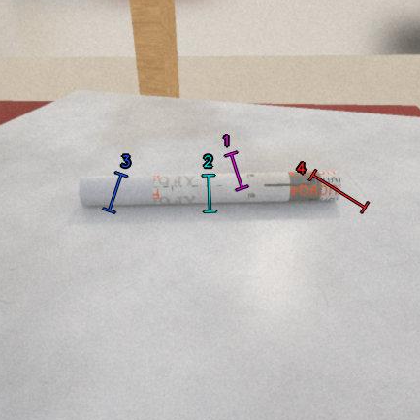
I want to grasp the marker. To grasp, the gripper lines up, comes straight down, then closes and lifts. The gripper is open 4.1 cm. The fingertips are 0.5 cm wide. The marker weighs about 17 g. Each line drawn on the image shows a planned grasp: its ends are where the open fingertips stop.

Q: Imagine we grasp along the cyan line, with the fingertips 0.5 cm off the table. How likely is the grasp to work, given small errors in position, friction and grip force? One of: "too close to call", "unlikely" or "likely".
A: likely
